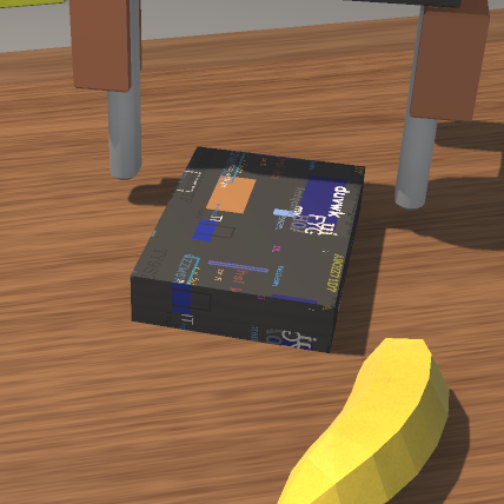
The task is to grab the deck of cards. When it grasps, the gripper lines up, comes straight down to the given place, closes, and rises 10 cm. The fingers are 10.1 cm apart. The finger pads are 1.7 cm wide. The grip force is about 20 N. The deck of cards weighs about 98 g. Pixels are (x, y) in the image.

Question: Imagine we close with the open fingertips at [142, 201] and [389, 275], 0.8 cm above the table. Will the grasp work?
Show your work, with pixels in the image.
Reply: Way in: clear.
The fingers overlap it by 1.1 cm from their tips.
Width at the pads: 7.1 cm
Once gripped, the pads press on it about 15° from head-on.
Weight: about 98 g
Center of mass: [256, 238], 0.5 cm horizontally from the middle of where it's gripped
The pads can hold that.
Answer: Yes
